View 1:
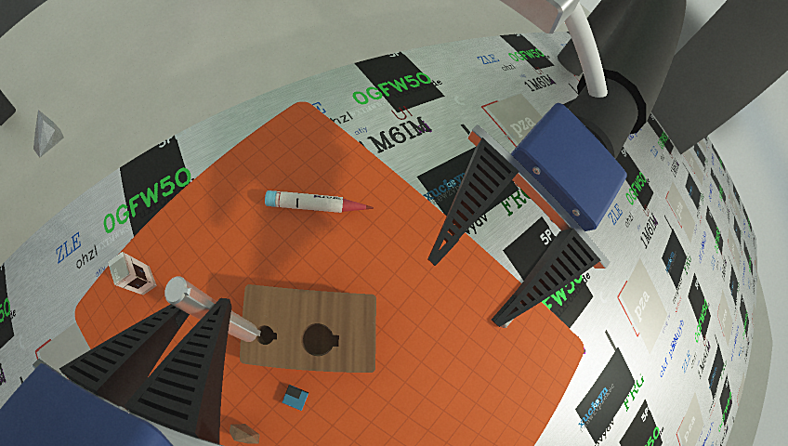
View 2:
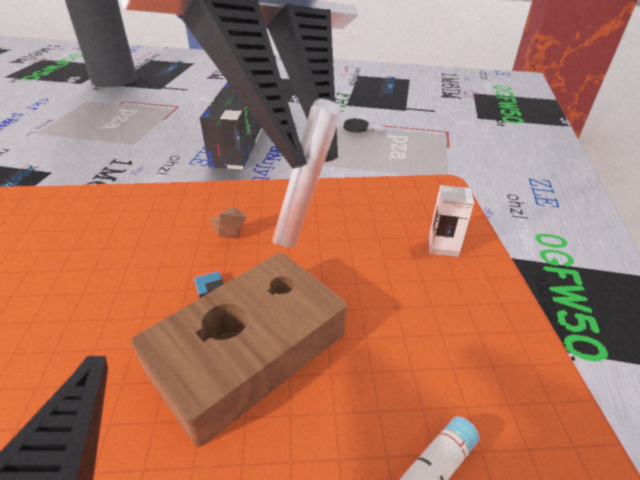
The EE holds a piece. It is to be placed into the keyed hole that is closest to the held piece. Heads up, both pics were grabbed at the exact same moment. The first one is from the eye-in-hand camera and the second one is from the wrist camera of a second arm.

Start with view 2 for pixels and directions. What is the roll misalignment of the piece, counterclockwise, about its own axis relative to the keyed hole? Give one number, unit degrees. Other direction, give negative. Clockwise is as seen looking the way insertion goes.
-1
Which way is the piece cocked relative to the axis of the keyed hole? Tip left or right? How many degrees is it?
16 degrees left
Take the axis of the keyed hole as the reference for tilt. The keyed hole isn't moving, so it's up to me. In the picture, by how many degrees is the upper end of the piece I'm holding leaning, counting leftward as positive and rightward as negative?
-16°
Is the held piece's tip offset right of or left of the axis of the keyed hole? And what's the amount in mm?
4 mm right
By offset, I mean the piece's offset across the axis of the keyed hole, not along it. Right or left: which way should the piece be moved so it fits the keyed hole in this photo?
left
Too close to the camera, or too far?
Too far.
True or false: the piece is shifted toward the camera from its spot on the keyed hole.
False
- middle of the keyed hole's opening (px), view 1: (264, 335)
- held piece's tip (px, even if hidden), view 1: (249, 332)
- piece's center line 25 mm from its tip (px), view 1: (230, 322)
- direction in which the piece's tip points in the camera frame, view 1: [0.00, 0.53, 0.85]
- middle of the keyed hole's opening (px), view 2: (281, 285)
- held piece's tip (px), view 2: (285, 240)
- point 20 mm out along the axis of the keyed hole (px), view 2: (280, 259)
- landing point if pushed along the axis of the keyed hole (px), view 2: (287, 282)
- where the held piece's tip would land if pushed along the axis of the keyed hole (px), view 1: (259, 333)
